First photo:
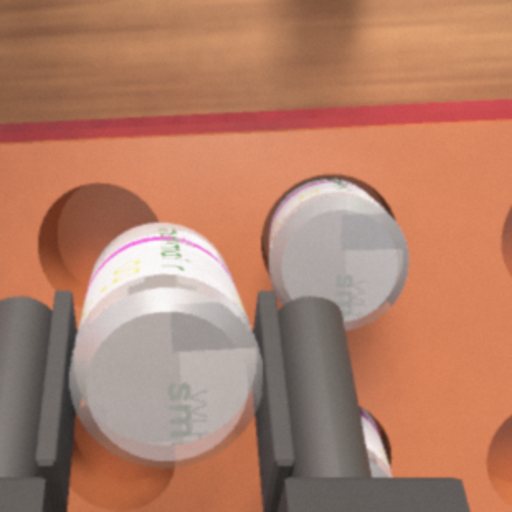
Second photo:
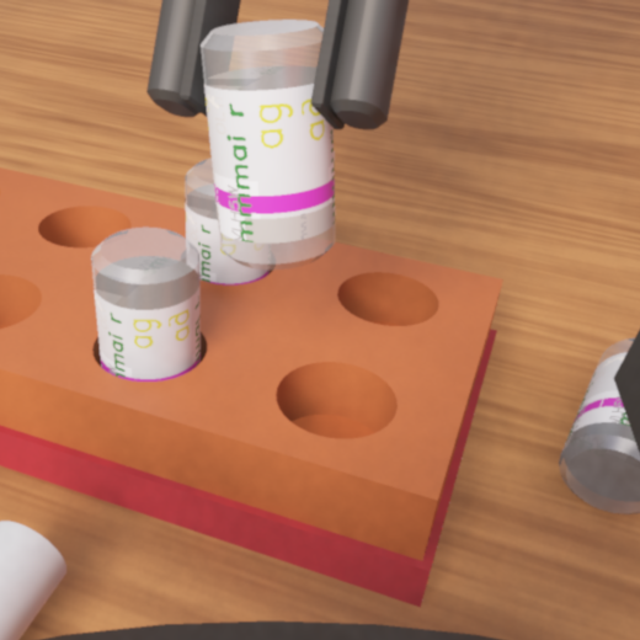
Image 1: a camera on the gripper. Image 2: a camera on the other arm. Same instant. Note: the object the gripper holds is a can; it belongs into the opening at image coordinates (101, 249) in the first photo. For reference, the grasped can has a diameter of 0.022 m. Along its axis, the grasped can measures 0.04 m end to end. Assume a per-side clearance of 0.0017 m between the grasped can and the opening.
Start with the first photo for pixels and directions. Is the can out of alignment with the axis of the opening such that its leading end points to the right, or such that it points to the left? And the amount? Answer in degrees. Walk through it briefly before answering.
Leading end at (160, 289)
30 mm back along its center line: (165, 356)
If it were straight, that would be at (127, 341)
The difference has a component of 36.6 px to the right
At about 8.11 px/mm, that's 36.6 / 8.11 = 4.5 mm
Its back end leans asin(4.5 / 30) = 9° that way, so its leading end points to the left
=> Left, 9°
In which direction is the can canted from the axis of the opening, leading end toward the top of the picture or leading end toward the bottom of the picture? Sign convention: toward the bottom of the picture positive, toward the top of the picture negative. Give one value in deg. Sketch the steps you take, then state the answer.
Leading end at (160, 289)
30 mm back along its center line: (165, 356)
If it were straight, that would be at (127, 341)
The difference has a component of 15.2 px toward the bottom of the picture
At about 7.87 px/mm, that's 15.2 / 7.87 = 1.9 mm
Its back end leans asin(1.9 / 30) = 4° that way, so its leading end points toward the top of the picture
=> -4
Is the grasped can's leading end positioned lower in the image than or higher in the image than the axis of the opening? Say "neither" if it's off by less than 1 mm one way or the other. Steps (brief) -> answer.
Leading end at (160, 289), opening at (101, 249)
Gap along the axis ≈ 29.7 mm
Pushed straight in, it lands at (180, 257)
Its miss has a component of 6.6 px toward the bottom of the picture
Scale that way ≈ 5.15 px/mm
Offset = 6.6 / 5.15 = 1.3 mm
=> Lower
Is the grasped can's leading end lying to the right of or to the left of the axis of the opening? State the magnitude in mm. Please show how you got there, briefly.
Leading end at (160, 289), opening at (101, 249)
Gap along the axis ≈ 29.7 mm
Pushed straight in, it lands at (180, 257)
Its miss has a component of 79.6 px to the right
Scale that way ≈ 5.13 px/mm
Offset = 79.6 / 5.13 = 15.5 mm
=> Right, 15.5 mm
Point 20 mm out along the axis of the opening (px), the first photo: (77, 268)
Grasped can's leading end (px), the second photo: (278, 251)
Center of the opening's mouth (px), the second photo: (336, 398)
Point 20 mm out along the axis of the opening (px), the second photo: (346, 317)
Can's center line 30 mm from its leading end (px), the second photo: (268, 89)
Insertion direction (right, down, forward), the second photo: [-0.05, 0.80, 0.60]
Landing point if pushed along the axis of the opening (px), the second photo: (270, 373)
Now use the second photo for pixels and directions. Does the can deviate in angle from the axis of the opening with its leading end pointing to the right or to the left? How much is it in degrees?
Right, 7°
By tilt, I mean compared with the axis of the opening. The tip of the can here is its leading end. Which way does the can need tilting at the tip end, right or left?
Left
